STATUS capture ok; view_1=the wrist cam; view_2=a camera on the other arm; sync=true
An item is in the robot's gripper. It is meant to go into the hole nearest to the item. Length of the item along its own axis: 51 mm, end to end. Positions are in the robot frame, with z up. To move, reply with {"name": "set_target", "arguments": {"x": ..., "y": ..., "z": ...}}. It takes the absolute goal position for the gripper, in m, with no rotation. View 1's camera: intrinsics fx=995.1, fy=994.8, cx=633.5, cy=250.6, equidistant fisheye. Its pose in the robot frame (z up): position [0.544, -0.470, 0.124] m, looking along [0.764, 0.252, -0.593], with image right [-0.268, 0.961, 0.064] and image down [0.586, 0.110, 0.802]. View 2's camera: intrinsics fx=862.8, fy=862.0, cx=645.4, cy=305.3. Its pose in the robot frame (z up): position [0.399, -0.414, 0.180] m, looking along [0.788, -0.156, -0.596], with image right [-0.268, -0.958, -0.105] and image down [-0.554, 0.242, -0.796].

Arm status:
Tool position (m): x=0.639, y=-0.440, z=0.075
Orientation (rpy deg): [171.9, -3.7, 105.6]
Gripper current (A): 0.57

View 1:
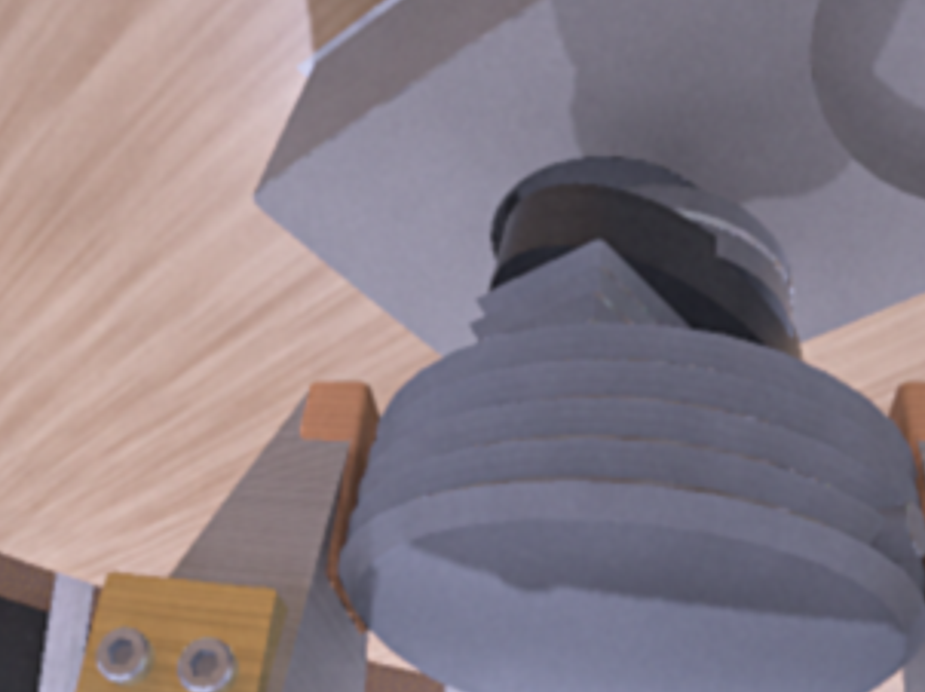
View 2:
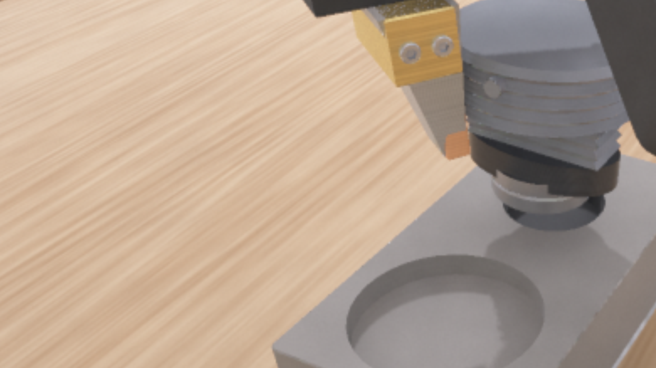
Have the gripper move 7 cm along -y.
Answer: {"name": "set_target", "arguments": {"x": 0.639, "y": -0.510, "z": 0.075}}
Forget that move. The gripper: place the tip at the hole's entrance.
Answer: {"name": "set_target", "arguments": {"x": 0.650, "y": -0.444, "z": 0.063}}
